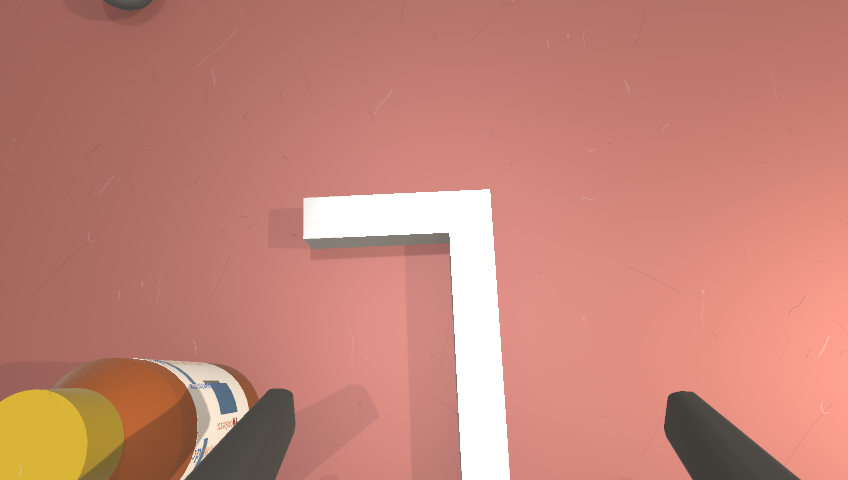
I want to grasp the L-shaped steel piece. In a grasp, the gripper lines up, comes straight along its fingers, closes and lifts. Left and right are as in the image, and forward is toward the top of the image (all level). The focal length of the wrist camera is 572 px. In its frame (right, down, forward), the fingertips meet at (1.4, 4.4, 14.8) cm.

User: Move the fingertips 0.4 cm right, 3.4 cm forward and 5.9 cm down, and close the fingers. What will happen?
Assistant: The fingers miss it, and close on air.
